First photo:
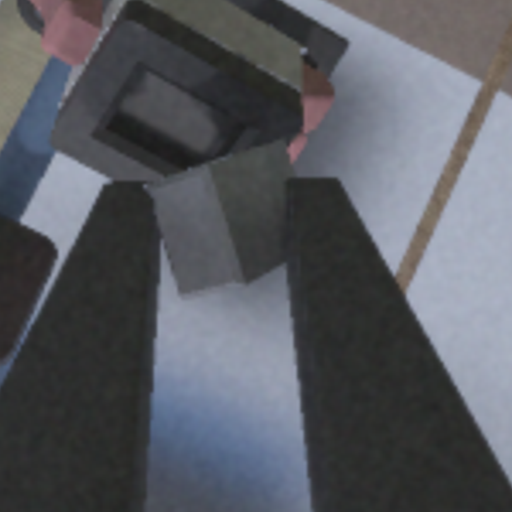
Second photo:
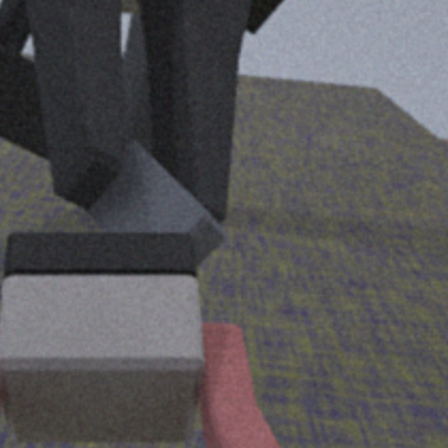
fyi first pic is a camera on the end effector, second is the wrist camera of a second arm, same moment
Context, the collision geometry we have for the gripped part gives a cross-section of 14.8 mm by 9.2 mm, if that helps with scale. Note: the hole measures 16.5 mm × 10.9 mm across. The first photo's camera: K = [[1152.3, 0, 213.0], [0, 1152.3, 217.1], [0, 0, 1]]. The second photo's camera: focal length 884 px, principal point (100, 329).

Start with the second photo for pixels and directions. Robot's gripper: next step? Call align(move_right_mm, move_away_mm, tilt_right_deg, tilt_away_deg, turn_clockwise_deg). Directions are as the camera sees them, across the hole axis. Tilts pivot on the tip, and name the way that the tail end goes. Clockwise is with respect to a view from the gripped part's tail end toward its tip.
align(-14.7, -3.0, 32, -2, -33)
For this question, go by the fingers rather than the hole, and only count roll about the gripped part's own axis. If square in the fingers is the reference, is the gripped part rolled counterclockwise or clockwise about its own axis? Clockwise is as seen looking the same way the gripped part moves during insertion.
Counterclockwise
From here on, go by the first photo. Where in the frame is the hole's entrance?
(174, 133)
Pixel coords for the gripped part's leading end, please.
(273, 198)
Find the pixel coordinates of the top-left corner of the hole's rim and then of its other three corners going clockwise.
(142, 74), (246, 132), (205, 188), (103, 133)
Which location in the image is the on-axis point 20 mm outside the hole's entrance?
(162, 214)
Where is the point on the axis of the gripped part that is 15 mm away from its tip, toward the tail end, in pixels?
(224, 221)
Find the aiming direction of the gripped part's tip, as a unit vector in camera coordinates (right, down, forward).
[0.46, -0.20, 0.87]
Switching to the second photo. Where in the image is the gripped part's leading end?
(189, 257)
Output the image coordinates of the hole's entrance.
(100, 280)
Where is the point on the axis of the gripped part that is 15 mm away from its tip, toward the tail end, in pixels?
(140, 206)
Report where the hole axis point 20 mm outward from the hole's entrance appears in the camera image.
(100, 191)
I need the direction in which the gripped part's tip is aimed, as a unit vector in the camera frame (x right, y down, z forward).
[0.52, 0.65, -0.55]
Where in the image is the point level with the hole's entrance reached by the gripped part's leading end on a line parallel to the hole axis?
(191, 288)
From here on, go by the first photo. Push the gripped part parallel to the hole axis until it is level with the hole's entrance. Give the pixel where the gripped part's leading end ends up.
(273, 172)
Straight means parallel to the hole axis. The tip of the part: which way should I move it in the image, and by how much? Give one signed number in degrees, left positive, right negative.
25.9°
